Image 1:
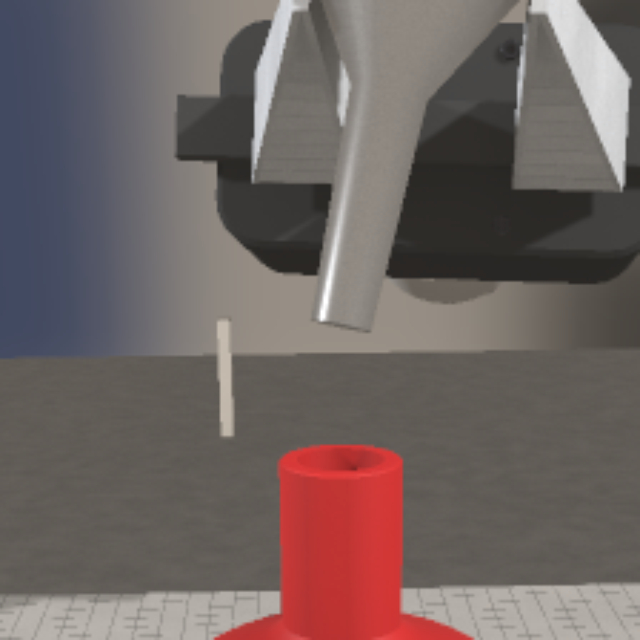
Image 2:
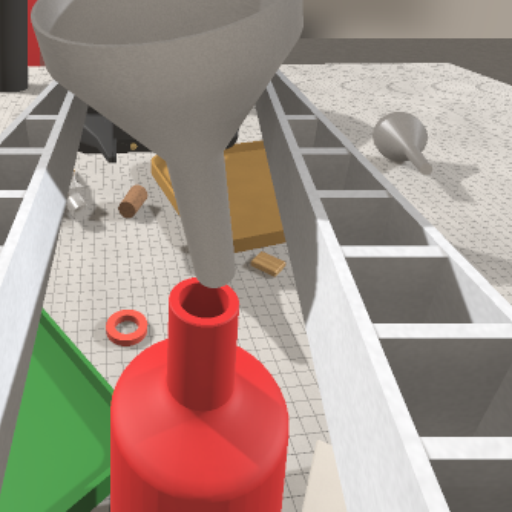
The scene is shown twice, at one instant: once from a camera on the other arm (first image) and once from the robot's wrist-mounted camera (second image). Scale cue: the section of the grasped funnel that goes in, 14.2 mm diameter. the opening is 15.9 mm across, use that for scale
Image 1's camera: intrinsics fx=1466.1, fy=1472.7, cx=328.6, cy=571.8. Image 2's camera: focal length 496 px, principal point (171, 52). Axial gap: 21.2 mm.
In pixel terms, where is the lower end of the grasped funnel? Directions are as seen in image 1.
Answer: (340, 325)

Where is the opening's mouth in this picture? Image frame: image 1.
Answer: (340, 459)

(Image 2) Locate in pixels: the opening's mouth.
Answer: (204, 299)

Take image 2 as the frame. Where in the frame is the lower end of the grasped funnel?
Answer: (215, 269)

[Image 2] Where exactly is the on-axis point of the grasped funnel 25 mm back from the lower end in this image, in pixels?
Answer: (203, 202)

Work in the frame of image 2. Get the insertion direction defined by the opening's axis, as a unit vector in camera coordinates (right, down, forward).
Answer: [-0.03, 0.97, 0.22]

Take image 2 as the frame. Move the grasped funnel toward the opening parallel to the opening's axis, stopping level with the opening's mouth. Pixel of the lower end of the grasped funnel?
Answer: (211, 335)

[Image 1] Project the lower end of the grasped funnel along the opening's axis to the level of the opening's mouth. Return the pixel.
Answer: (341, 439)

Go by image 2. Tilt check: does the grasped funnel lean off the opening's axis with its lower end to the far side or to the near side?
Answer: far side

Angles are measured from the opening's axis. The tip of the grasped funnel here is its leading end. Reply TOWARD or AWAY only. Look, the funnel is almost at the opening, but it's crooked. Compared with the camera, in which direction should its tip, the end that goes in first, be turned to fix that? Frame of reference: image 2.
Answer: TOWARD

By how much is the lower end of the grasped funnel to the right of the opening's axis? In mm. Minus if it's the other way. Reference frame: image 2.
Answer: +2.8

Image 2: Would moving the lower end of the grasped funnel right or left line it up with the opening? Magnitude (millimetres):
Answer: 2.8 mm left

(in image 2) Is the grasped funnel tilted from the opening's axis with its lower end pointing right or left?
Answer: right

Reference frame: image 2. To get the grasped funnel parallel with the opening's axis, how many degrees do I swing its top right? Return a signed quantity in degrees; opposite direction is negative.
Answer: +9.1

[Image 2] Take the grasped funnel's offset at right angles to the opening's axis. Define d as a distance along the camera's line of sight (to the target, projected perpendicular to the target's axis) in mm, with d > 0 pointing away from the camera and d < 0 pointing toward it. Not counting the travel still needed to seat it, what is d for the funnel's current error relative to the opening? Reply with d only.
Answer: -14.1
